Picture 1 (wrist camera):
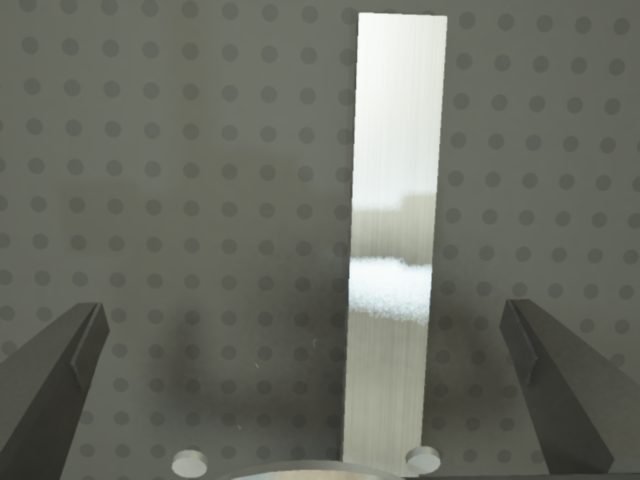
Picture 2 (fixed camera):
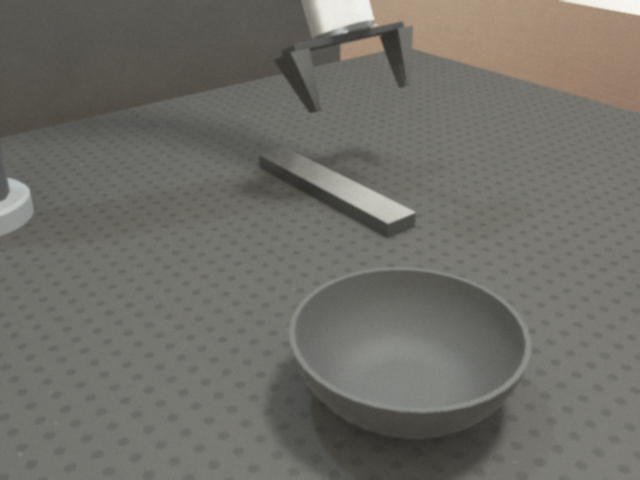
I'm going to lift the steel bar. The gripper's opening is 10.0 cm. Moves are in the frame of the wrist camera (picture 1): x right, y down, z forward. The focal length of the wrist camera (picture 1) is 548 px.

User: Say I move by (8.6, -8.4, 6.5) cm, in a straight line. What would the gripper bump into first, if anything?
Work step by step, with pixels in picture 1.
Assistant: Path of the gripper's tip: (306, 314) to (542, 63)
Height above the table: 8.5 cm to 0.9 cm
After 12.5 cm, a finger hits the steel bar at (387, 90).
Answer: The steel bar

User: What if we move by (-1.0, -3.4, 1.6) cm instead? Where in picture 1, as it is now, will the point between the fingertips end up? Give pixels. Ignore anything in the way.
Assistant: (273, 185)

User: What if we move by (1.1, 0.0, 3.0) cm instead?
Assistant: (343, 301)

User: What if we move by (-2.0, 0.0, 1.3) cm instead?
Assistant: (234, 308)

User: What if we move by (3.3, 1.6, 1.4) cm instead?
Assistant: (427, 365)

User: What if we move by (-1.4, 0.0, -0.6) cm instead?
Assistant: (248, 318)

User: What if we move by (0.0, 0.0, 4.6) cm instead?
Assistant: (311, 296)

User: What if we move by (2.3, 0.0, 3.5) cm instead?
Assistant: (380, 299)
